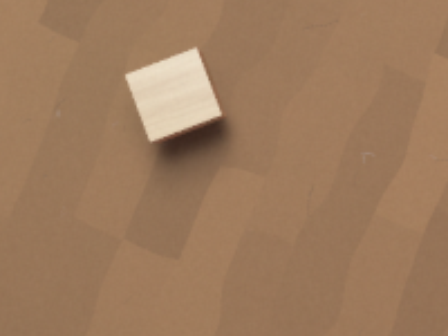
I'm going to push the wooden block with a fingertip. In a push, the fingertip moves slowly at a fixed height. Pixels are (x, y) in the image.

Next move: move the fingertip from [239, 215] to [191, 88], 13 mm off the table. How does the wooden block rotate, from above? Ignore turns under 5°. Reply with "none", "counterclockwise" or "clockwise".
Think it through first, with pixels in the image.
In the image, it goes mostly up.
The center of mass is at [177, 96].
The push's line passes right of the center of mass.
Pushing up, right of the center of mass, turns it counterclockwise.
Answer: counterclockwise
